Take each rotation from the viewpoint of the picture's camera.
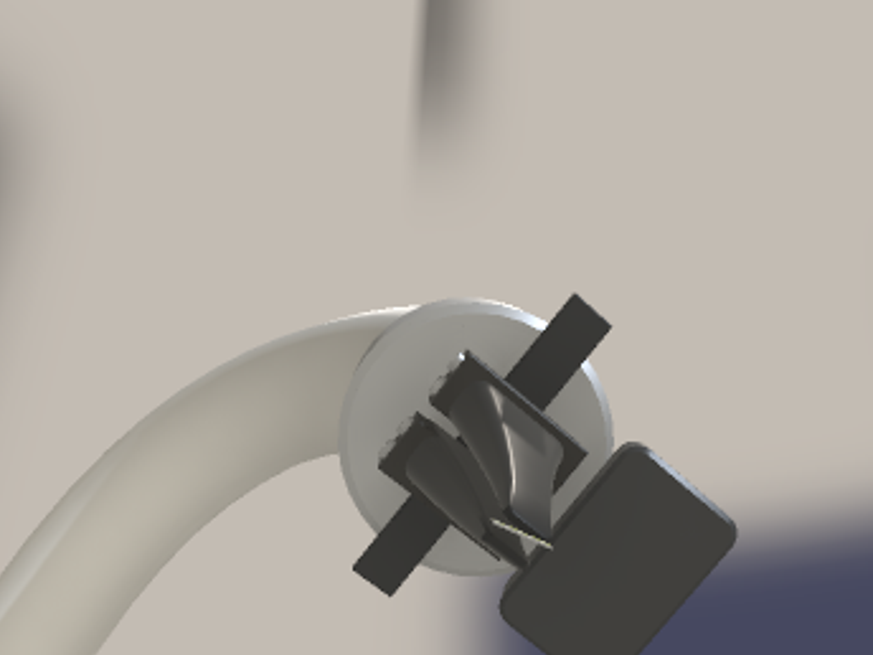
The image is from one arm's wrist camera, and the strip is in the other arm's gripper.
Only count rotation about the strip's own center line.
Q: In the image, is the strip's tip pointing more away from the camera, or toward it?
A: Toward
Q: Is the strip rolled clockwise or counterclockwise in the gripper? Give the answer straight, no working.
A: Counterclockwise
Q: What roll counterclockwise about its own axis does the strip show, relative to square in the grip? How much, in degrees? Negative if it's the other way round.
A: +15
